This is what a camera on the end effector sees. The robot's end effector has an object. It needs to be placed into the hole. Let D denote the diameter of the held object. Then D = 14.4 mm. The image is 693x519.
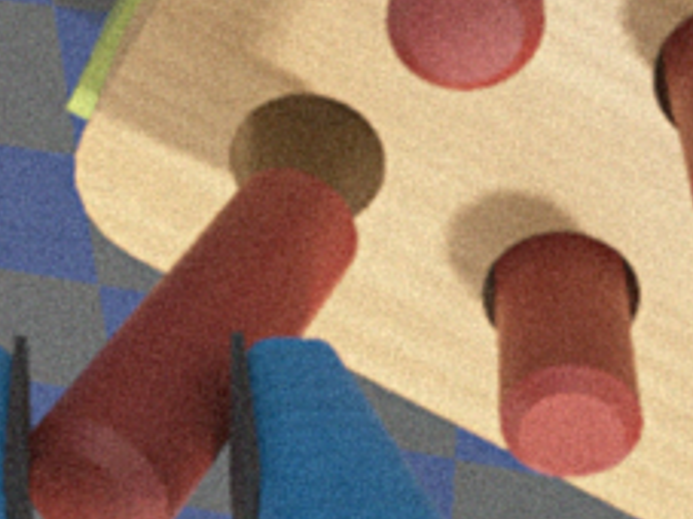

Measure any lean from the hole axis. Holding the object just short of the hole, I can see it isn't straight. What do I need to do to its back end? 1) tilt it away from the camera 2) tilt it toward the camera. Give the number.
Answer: 2
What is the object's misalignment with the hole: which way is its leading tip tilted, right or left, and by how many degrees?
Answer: Right, 17.0 degrees
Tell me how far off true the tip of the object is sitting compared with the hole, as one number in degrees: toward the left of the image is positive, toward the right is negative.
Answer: -17.0°
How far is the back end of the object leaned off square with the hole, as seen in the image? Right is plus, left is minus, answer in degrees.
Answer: -17.0°
